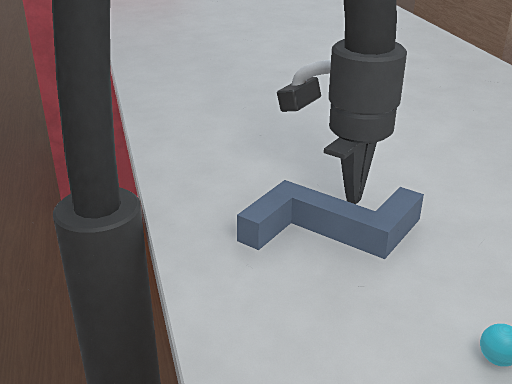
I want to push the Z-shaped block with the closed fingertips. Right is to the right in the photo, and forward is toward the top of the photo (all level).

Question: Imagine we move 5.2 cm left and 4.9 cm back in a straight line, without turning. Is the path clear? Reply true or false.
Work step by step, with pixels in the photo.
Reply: Path of the gripper's tip: (353, 201) to (310, 226)
Height above the table: 0.5 cm to 0.5 cm
After 2.8 cm, a finger hits the Z-shaped block at (326, 194).
Answer: false
